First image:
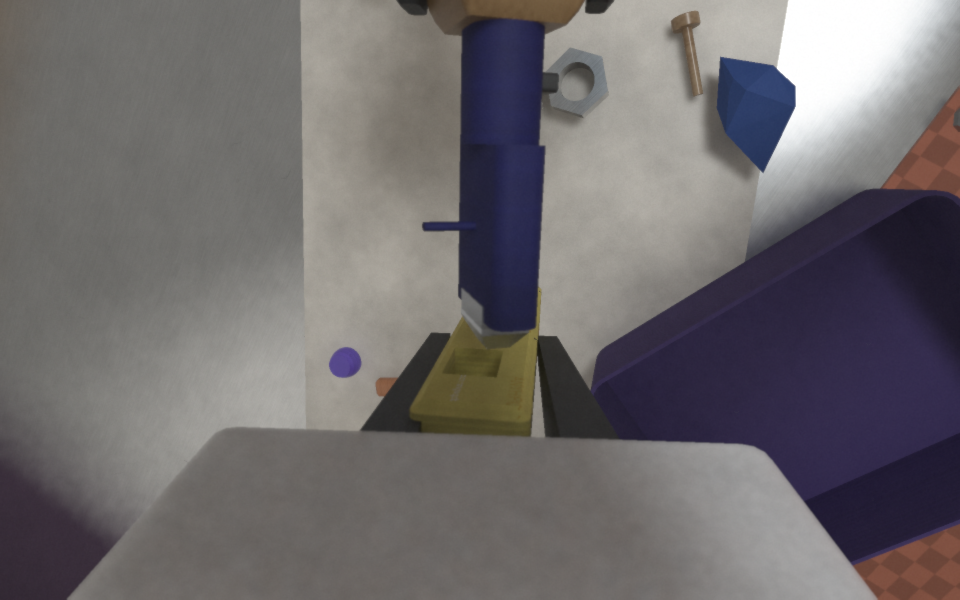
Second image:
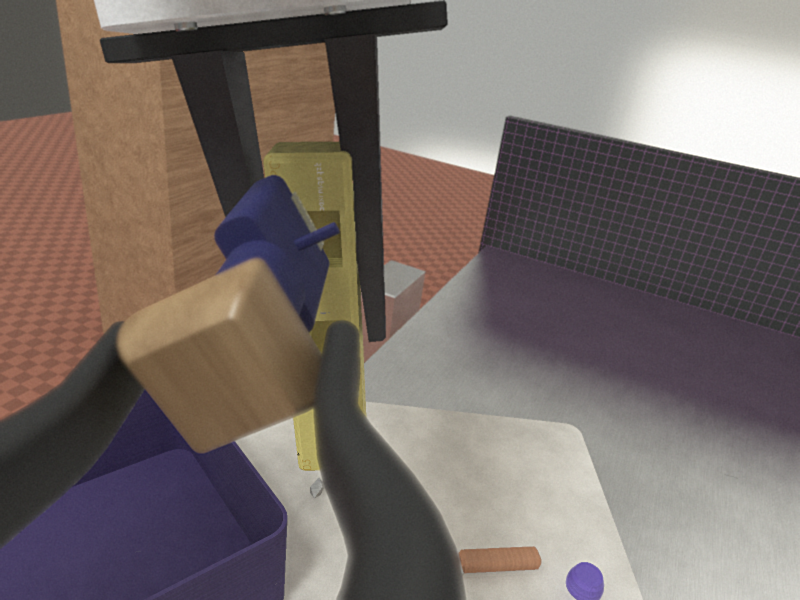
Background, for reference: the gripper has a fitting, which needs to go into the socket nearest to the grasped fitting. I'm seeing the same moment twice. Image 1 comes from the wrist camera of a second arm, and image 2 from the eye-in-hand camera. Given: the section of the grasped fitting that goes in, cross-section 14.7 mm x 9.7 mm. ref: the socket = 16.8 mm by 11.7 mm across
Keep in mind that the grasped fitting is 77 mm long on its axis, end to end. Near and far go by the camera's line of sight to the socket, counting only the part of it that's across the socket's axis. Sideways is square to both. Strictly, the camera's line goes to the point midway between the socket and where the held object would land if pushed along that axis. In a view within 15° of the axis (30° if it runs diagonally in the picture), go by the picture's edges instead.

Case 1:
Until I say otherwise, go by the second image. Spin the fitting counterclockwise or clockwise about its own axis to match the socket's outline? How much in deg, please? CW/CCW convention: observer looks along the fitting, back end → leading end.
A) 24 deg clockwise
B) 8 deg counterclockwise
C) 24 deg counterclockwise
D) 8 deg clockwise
A
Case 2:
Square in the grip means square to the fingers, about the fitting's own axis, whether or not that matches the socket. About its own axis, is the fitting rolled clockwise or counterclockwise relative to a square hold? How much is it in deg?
25 deg counterclockwise
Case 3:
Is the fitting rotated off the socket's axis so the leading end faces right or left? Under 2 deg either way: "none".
none
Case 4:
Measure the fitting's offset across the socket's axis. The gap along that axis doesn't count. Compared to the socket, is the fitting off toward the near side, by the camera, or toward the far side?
Toward the near side, 5.9 mm.
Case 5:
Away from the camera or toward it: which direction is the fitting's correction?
Away from the camera.
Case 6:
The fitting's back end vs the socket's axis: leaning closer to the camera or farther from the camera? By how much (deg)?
1 deg closer
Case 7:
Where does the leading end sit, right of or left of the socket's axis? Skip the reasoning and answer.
left
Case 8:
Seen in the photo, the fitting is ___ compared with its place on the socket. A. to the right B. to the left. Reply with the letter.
B
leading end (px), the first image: [492, 342]
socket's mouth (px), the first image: [474, 361]
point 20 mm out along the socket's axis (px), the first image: [476, 274]
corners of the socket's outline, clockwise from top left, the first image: [455, 347], [503, 350], [496, 377], [441, 373]
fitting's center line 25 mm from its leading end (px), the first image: [496, 221]
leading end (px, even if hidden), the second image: [295, 220]
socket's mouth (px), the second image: [320, 239]
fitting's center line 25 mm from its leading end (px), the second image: [278, 255]
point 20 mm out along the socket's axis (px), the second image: [311, 269]
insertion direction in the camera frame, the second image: [-0.01, -0.45, 0.89]
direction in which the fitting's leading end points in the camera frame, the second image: [-0.01, -0.43, 0.90]
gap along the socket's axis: 7.7 mm
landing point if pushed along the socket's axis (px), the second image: [299, 210]
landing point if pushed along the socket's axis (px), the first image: [491, 377]
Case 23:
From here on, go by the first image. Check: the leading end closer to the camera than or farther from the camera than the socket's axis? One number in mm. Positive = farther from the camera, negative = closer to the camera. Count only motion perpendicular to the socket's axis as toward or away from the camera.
-9.0
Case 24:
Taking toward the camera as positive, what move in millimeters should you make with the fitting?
-9.0 mm
